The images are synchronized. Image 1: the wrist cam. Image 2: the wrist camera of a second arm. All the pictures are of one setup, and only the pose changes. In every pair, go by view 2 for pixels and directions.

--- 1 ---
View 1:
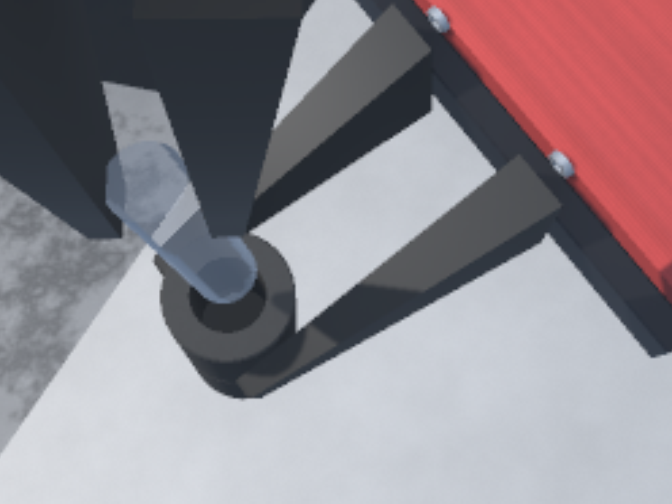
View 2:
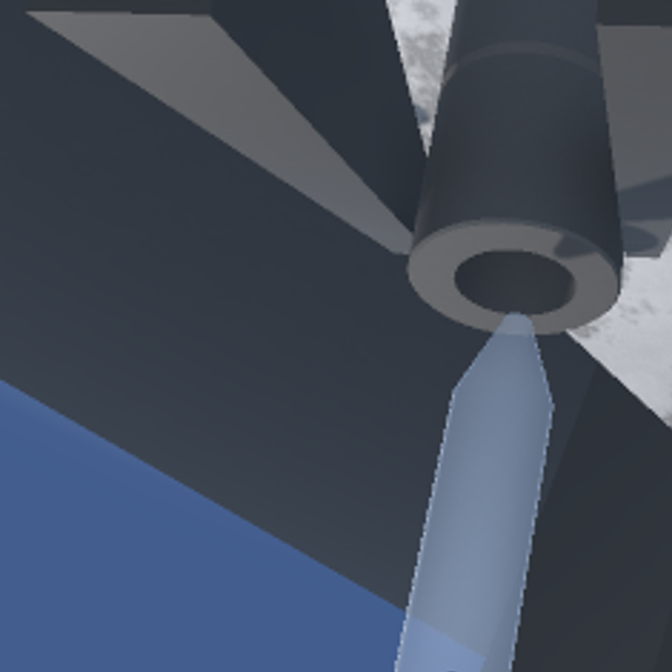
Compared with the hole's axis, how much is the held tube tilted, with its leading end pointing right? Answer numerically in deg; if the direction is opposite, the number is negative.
+4

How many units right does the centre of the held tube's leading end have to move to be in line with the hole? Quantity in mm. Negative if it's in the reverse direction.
-1

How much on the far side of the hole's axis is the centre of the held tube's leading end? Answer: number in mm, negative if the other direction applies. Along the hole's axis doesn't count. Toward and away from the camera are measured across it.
-2

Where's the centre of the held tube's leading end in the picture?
x=518, y=318

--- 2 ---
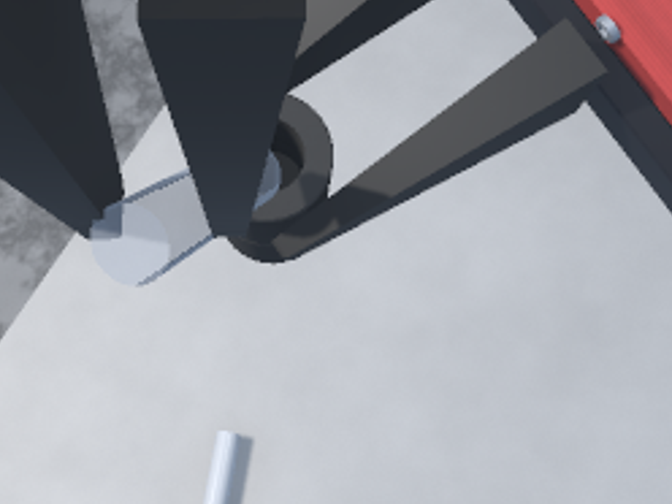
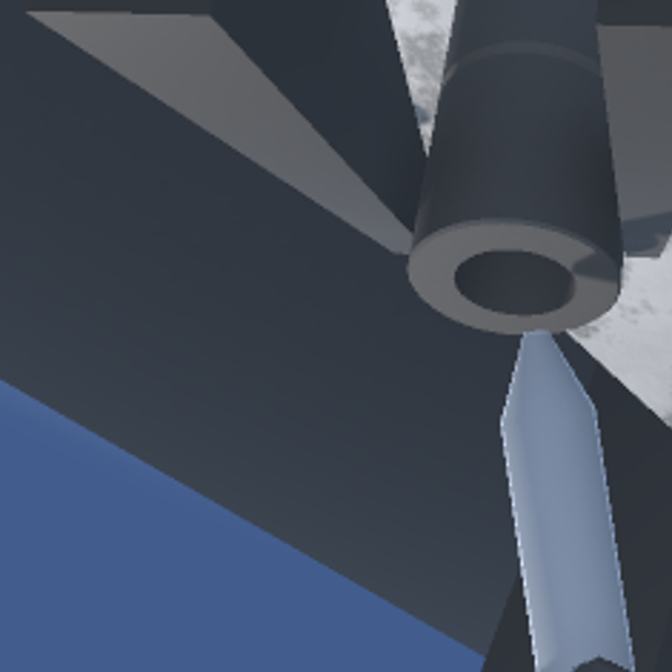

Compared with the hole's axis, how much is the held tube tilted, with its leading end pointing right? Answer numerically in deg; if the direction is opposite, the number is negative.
-14

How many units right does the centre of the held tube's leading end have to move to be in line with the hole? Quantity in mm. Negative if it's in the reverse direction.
-3

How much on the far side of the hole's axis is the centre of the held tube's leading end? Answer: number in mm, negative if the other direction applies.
+1

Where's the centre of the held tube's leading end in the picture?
x=535, y=331

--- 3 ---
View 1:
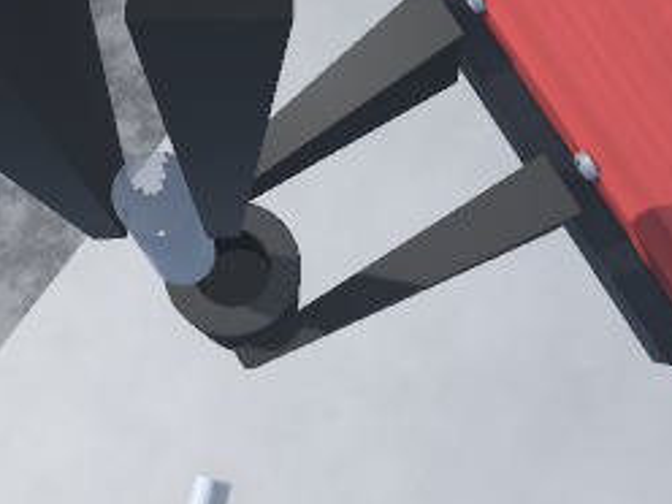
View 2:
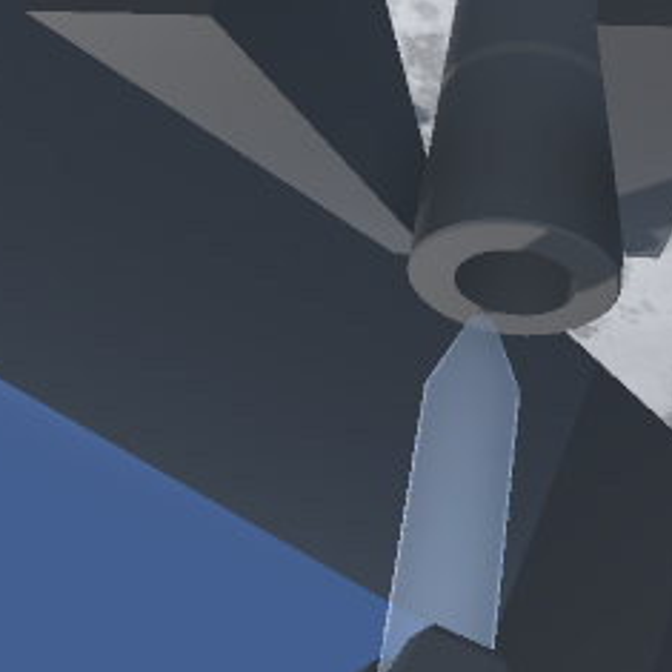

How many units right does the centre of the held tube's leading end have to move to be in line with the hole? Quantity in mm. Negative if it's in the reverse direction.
+3

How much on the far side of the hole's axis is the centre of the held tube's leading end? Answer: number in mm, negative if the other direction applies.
+7

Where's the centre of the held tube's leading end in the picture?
x=481, y=320

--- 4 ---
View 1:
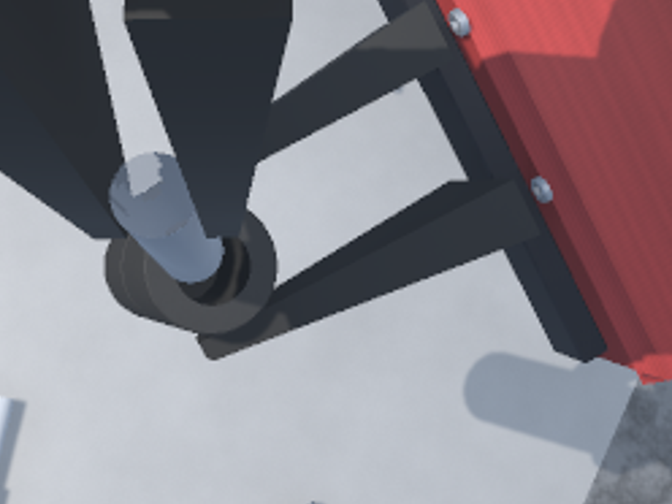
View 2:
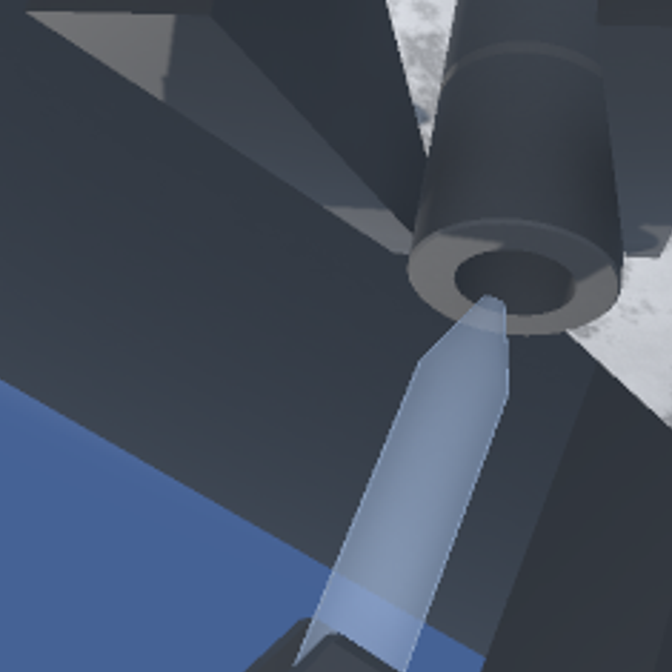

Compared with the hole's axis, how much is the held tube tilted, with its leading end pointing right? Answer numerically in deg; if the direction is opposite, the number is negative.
+14

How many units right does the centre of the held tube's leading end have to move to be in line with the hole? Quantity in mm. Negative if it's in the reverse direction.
+2

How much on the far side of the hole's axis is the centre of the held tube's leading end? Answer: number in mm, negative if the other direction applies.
+2

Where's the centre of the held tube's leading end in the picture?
x=494, y=300

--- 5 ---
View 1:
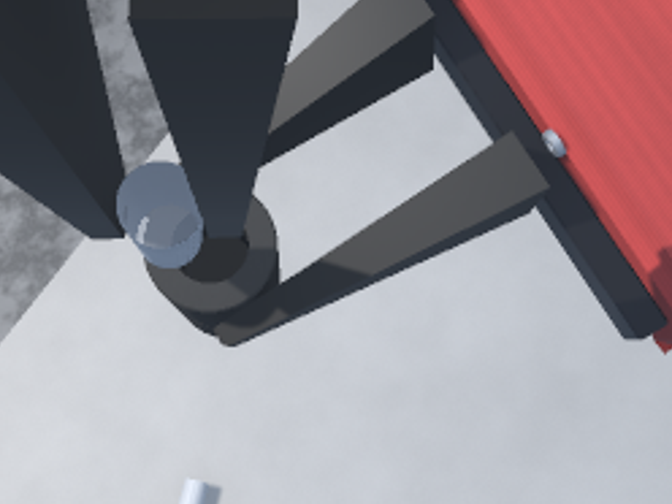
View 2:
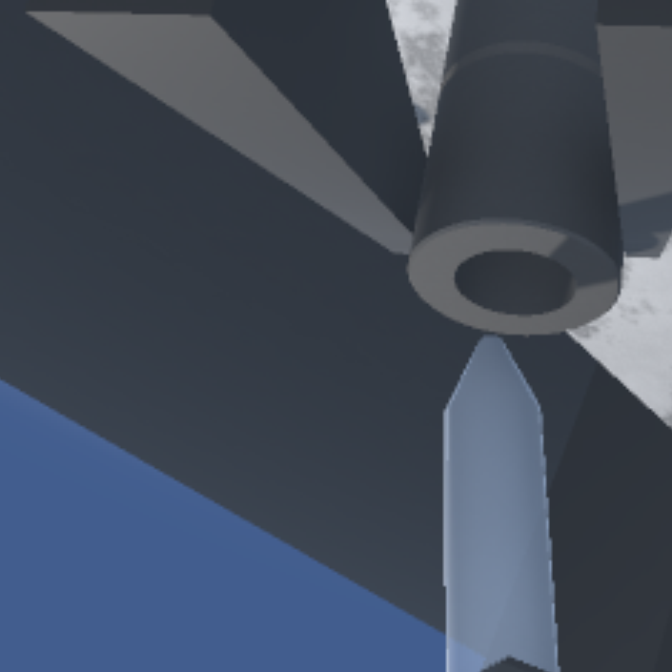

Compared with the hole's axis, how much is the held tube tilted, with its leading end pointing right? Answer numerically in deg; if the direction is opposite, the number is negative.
-8

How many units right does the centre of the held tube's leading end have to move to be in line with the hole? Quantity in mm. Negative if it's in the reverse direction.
+2

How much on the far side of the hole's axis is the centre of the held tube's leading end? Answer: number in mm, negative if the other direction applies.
+6

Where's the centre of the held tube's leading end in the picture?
x=490, y=341

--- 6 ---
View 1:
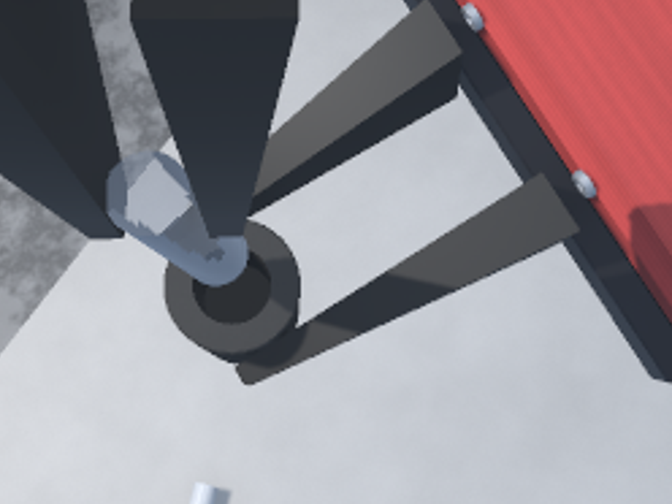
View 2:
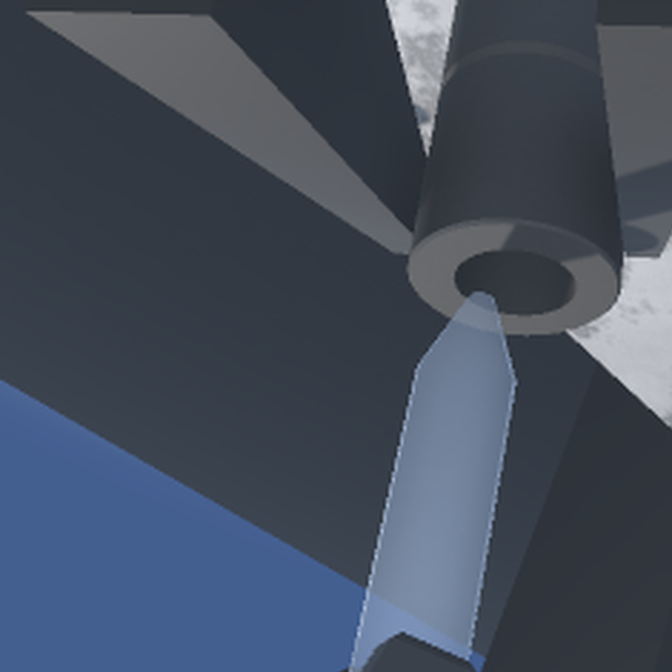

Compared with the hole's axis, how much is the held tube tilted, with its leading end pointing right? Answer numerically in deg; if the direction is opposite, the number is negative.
+3

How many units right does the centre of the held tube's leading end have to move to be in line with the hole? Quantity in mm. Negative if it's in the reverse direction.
+3

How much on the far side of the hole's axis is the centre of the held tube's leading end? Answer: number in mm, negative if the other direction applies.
-1

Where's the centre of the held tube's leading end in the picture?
x=482, y=297
